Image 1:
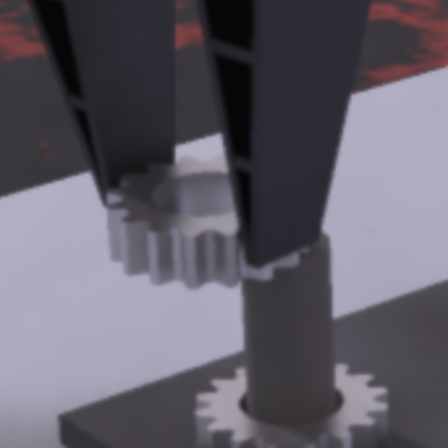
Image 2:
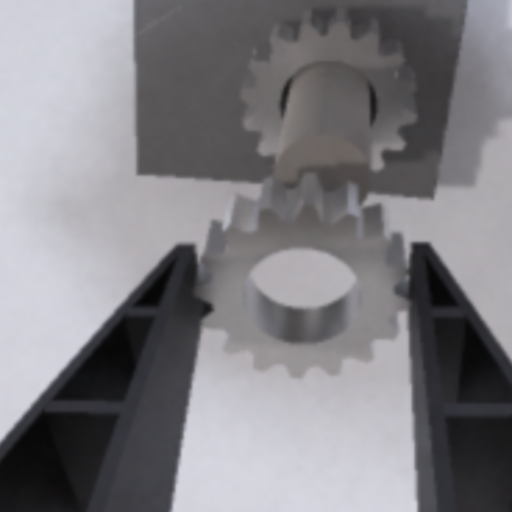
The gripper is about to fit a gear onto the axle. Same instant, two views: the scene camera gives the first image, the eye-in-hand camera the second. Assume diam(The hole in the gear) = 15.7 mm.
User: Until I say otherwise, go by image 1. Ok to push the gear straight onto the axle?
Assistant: Not yet. Shift the gear 11 mm to the right and 6 mm further from the camera. Then guide it straight on.
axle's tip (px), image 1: (284, 242)
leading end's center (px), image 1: (209, 245)
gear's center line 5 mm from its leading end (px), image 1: (207, 214)
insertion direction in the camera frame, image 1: [0.03, 0.94, 0.34]
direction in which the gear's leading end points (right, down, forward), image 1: [0.03, 0.93, 0.37]
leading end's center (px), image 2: (304, 263)
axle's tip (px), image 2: (322, 179)
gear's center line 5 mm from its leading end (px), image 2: (302, 284)
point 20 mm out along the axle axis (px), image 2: (315, 261)
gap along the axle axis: 2 mm
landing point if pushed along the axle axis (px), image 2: (304, 253)
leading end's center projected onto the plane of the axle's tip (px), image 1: (210, 261)

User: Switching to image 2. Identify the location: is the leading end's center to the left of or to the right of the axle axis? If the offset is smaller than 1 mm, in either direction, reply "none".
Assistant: left

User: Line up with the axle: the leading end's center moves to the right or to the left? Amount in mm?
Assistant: right, 1 mm
